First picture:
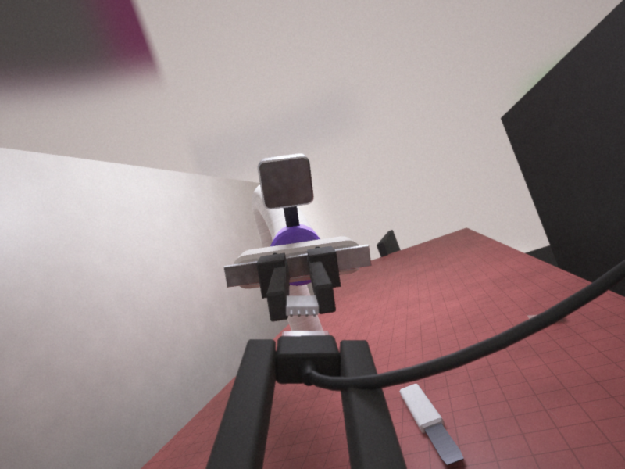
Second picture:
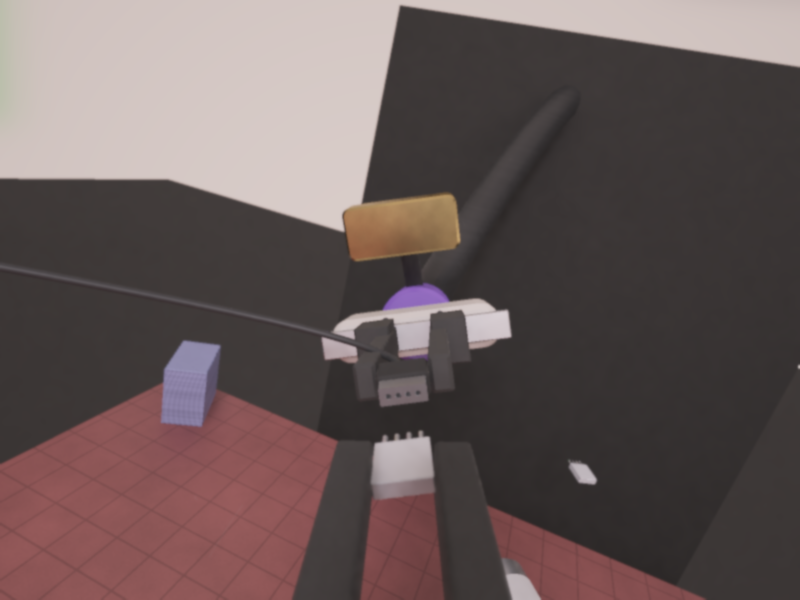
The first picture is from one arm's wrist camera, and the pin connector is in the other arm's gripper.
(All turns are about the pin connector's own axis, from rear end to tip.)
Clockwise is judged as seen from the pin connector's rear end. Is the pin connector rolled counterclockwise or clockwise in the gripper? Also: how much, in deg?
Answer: counterclockwise, 8.3°

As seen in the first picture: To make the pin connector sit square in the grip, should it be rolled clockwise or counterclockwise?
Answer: counterclockwise

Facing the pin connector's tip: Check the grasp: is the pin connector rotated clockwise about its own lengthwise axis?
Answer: yes

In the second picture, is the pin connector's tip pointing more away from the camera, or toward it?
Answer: away
